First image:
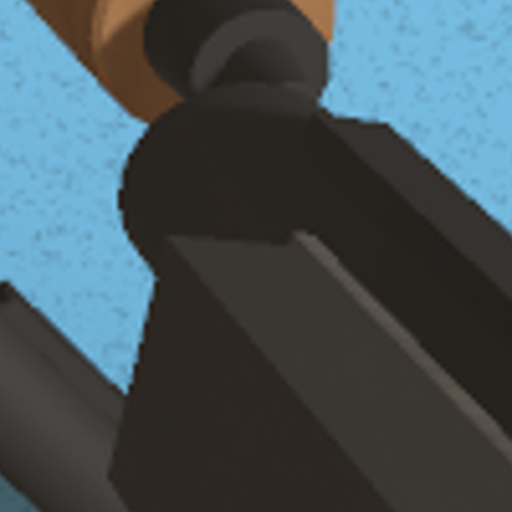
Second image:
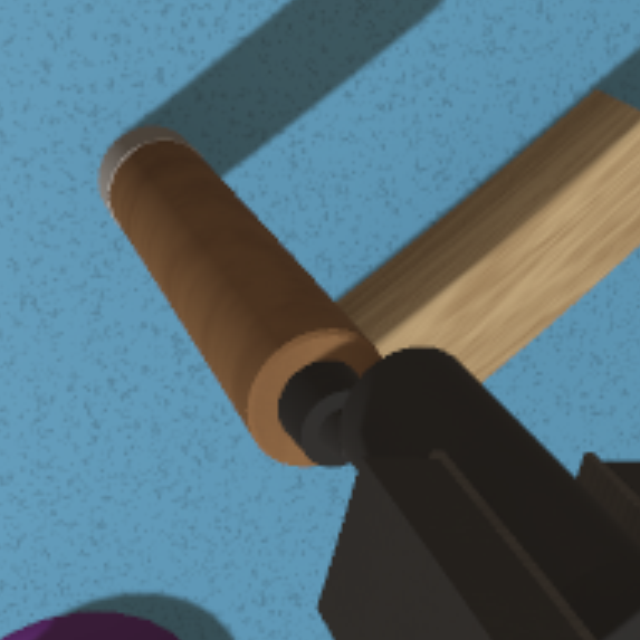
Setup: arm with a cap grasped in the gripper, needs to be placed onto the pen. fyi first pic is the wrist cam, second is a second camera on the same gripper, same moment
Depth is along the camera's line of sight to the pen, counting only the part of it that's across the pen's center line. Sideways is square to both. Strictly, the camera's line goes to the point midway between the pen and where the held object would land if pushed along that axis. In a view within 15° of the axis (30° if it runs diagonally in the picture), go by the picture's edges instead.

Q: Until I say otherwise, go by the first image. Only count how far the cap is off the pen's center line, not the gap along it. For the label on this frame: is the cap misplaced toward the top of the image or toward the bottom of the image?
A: Bottom
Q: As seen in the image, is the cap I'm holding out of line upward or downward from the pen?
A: downward
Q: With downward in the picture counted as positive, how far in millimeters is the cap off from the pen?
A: +6.9 mm
